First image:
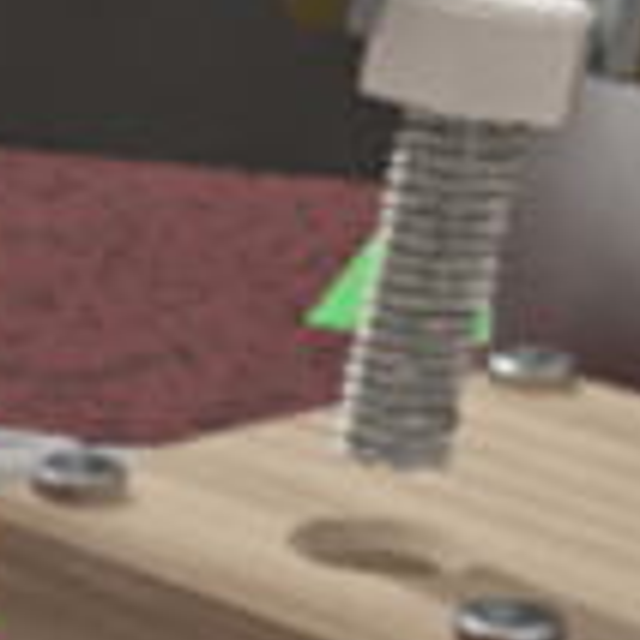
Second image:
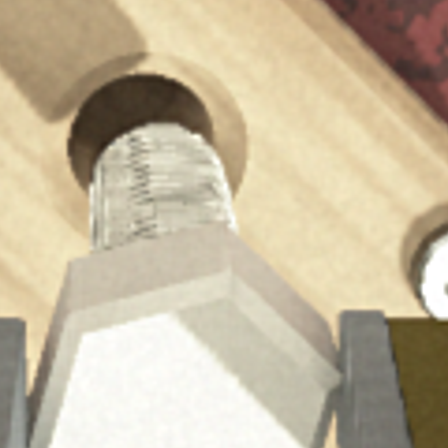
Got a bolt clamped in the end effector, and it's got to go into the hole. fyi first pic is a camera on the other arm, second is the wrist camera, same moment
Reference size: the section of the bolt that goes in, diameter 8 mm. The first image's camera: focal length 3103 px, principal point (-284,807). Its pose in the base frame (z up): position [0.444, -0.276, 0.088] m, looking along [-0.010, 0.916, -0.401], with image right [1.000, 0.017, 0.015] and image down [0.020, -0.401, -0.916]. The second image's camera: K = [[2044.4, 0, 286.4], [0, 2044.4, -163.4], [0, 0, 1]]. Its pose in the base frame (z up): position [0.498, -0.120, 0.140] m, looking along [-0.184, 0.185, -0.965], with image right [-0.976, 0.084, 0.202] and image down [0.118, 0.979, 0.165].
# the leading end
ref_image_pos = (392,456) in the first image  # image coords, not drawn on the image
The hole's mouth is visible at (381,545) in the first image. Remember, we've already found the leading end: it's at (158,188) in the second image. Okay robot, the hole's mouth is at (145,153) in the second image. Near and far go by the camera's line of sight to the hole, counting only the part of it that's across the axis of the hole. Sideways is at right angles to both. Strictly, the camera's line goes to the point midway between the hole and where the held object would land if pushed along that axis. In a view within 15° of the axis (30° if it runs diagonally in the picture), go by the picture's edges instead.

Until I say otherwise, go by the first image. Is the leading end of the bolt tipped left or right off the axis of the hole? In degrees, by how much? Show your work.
Leading end at (392,456)
20 mm back along its center line: (457,156)
If it were straight, that would be at (424,154)
The difference has a component of 32.7 px right
At about 16.21 px/mm, that's 32.7 / 16.21 = 2.0 mm
Its tail end leans asin(2.0 / 20) = 6° that way, so its leading end points left
=> Left, 6°

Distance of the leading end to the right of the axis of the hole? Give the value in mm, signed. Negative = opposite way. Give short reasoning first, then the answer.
Leading end at (392,456), hole at (381,545)
Gap along the axis ≈ 6.3 mm
Pushed straight in, it lands at (382,545)
Its miss has a component of 1.7 px right
Scale that way ≈ 15.35 px/mm
Offset = 1.7 / 15.35 = 0.1 mm
=> 0.1

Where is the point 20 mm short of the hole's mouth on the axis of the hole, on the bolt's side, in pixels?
(412,251)

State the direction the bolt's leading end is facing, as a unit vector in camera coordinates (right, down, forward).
[-0.12, 0.91, 0.40]

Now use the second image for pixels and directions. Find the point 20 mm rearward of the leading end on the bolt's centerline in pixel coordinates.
(174,331)

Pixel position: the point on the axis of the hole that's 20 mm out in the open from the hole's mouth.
(198,276)

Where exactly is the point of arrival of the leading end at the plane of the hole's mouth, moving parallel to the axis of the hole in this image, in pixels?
(143,153)

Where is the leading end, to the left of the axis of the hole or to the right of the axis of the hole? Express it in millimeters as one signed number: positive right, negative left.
-0.1
